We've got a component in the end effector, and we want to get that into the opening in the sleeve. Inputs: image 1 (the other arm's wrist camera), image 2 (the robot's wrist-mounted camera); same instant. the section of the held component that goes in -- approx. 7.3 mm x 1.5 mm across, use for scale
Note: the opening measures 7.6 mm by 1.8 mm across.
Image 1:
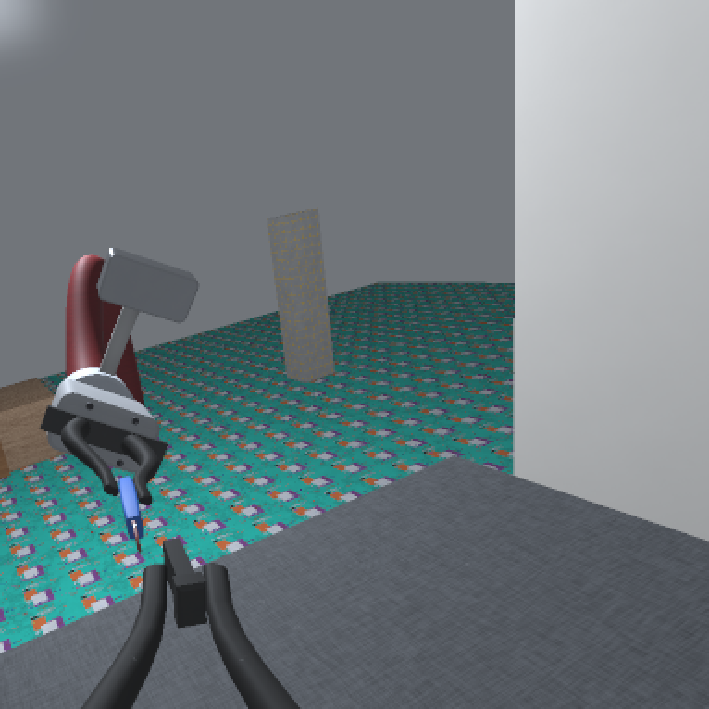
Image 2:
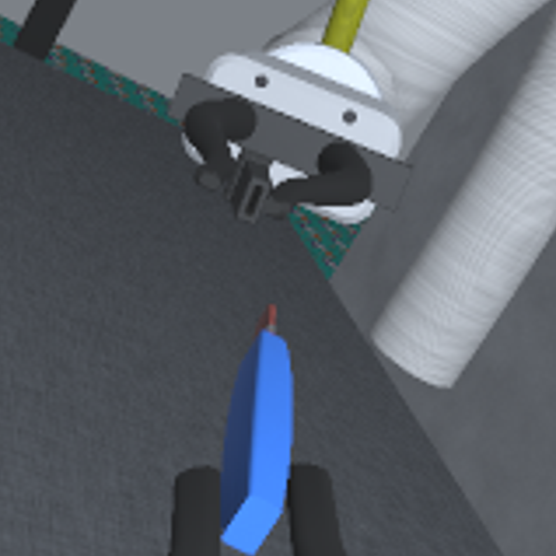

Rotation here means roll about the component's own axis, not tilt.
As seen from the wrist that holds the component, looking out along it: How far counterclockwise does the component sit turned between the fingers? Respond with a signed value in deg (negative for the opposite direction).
-30
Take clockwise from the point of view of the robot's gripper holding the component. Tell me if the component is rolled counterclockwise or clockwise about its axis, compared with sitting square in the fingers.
Clockwise
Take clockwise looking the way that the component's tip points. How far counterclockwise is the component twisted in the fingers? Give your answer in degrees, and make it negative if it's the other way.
-30
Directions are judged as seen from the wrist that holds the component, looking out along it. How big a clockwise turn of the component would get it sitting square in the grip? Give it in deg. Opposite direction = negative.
-30
